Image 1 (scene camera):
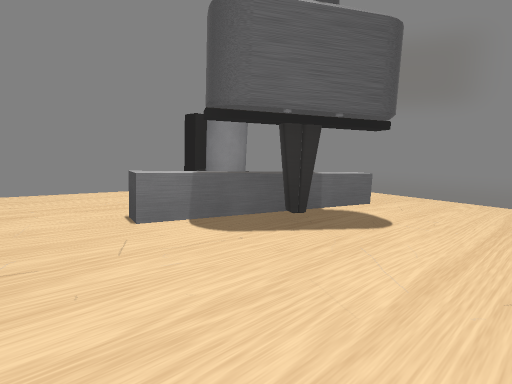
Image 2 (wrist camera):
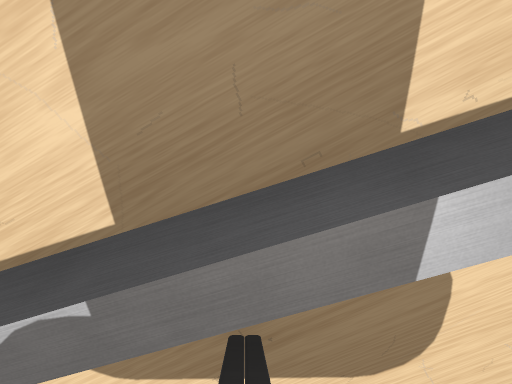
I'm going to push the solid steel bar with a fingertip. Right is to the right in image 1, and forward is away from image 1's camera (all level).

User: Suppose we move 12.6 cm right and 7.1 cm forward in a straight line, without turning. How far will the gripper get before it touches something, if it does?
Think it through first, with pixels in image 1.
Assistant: Path of the gripper's tip: [295, 211] to [418, 203]
Height above the table: 0.6 cm to 0.6 cm
Nothing is in the way.
Answer: All the way
